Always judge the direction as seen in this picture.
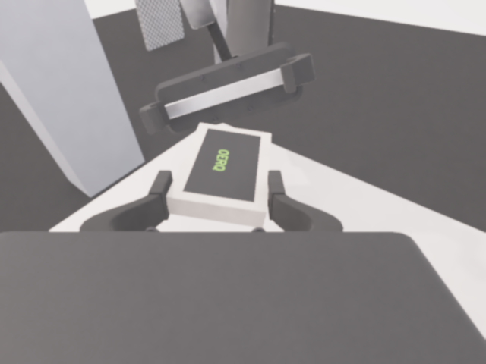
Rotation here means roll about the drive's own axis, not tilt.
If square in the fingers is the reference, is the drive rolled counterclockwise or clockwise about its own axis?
Clockwise
